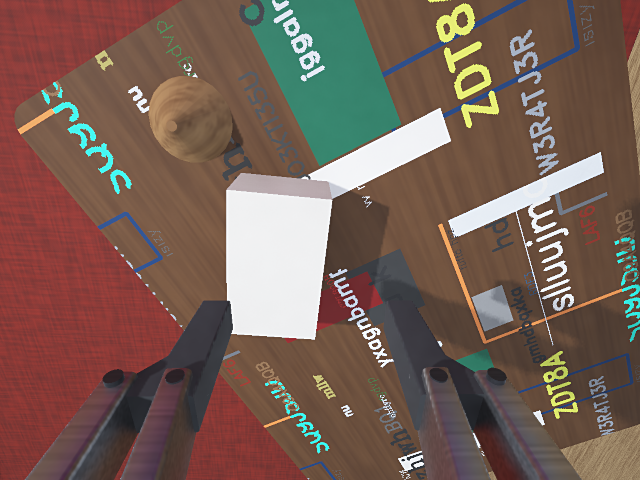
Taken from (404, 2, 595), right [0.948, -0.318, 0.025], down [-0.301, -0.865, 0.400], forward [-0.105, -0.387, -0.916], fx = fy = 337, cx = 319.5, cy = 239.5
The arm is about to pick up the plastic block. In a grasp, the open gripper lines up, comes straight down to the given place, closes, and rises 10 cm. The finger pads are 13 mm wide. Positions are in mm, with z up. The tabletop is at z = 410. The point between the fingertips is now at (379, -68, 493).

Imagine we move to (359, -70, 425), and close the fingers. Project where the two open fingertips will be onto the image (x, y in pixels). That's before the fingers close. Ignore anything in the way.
(225, 253) and (326, 254)

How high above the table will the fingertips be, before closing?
15 mm

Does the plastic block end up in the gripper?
Yes

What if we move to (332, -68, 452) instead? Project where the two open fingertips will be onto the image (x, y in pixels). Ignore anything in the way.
(161, 291) and (276, 291)

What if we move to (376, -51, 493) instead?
(200, 279) and (362, 280)
